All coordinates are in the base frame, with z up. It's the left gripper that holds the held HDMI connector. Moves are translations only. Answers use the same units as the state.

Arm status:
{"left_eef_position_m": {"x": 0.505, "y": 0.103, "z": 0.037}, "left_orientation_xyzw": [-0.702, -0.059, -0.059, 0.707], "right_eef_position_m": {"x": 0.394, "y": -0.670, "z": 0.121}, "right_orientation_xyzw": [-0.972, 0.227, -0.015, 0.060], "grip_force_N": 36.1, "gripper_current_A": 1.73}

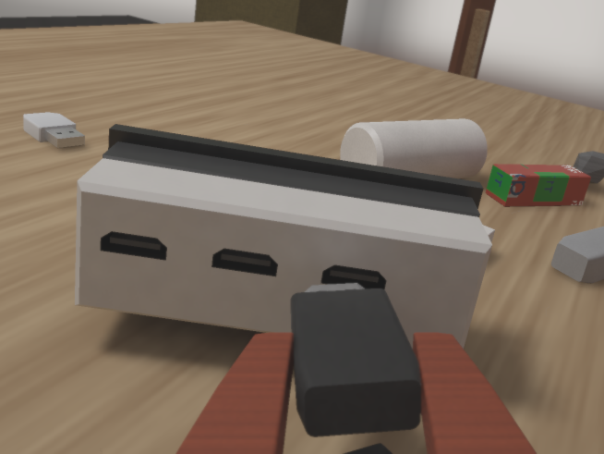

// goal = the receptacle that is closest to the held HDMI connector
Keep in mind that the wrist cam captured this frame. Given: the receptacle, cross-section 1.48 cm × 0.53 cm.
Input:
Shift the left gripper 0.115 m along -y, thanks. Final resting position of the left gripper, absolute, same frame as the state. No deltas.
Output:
{"x": 0.505, "y": -0.012, "z": 0.037}
